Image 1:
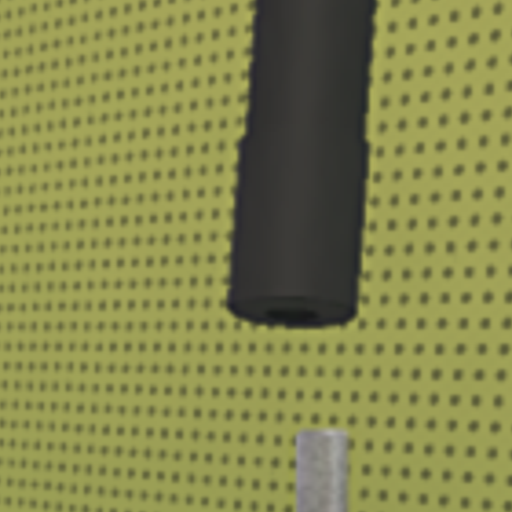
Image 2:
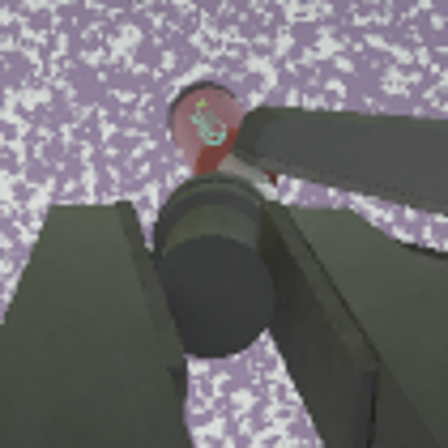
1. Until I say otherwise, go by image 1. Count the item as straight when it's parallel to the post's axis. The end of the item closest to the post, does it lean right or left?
It leans left.
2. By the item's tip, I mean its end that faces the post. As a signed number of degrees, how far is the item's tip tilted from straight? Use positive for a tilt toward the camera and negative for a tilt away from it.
+8°
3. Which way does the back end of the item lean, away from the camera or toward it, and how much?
Away from the camera, 8 degrees.
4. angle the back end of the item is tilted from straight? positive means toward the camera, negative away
-8°
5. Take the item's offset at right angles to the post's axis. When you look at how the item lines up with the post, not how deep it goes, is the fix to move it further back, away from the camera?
No
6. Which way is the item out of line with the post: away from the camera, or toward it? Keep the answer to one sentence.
It is out of line away from the camera.
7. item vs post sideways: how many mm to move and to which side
3 mm, right
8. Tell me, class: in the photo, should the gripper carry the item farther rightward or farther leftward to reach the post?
It should carry it farther rightward.
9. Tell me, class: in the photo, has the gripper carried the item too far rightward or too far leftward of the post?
It has carried it too far leftward.
